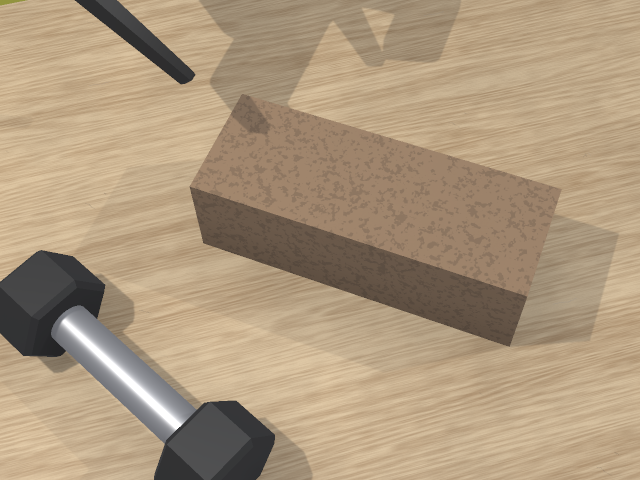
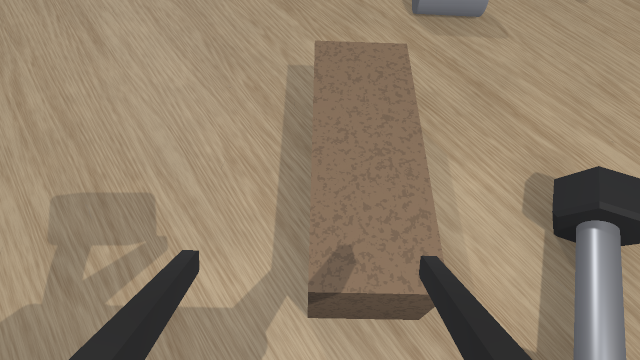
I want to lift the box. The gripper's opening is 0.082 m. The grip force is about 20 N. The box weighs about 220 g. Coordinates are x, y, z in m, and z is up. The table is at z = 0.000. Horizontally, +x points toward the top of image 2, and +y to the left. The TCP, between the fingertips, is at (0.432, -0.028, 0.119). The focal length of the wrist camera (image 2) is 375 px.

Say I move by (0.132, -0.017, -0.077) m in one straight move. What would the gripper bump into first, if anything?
The box

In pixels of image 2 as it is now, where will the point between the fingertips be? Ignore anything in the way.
(335, 124)

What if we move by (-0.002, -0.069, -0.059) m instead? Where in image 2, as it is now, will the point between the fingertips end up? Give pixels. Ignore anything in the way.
(443, 306)

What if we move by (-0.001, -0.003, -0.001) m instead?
(319, 265)
